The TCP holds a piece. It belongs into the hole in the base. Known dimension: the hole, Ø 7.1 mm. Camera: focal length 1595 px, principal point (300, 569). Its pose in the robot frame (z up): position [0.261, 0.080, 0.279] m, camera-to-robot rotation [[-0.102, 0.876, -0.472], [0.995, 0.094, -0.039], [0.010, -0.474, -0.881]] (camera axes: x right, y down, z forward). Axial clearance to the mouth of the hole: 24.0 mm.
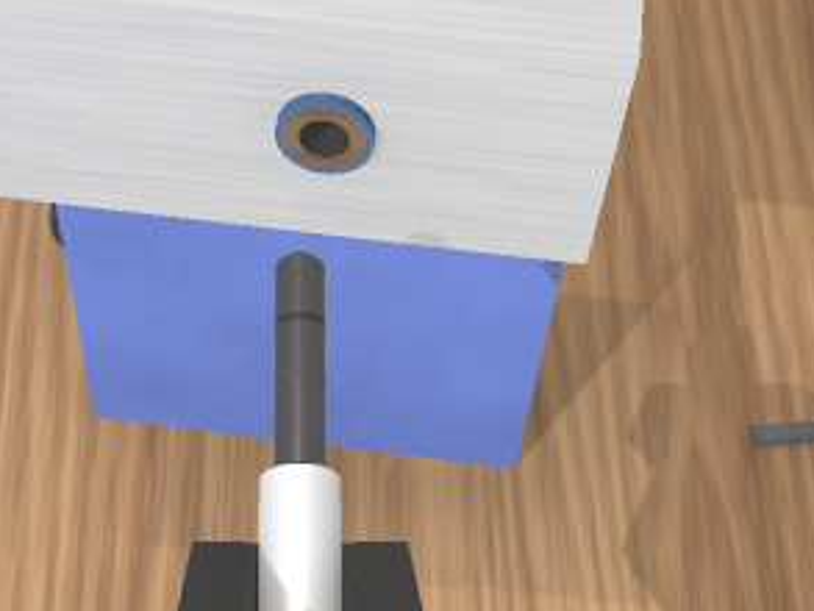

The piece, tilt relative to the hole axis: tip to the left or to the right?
left
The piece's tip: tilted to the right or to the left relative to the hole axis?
left
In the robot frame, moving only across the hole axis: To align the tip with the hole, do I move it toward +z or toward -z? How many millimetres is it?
-z, 3.6 mm
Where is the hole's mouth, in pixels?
(324, 139)
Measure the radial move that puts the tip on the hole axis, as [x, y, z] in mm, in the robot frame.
[0.0, 0.0, -3.6]
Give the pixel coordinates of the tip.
(300, 261)
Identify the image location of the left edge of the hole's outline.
(298, 134)
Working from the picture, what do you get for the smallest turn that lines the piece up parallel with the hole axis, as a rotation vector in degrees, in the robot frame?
[0, -8, -8]
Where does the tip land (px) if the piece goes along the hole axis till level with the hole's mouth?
(325, 119)
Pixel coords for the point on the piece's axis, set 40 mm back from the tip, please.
(300, 558)
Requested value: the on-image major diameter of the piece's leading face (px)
35 px
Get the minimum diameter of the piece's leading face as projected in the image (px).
18 px
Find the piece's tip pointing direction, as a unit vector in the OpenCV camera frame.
[0.00, -0.94, 0.34]
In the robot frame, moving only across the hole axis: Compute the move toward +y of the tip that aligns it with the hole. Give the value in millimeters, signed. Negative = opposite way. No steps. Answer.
0.0
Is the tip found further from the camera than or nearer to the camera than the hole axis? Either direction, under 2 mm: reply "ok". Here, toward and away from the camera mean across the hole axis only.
nearer
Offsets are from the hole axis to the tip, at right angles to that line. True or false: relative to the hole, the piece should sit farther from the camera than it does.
True
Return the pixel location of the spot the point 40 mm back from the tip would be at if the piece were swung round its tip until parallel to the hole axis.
(251, 534)
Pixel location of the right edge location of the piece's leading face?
(317, 261)
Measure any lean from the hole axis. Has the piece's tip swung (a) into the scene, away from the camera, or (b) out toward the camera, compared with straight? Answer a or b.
b
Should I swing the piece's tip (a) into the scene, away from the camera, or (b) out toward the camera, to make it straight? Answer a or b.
a
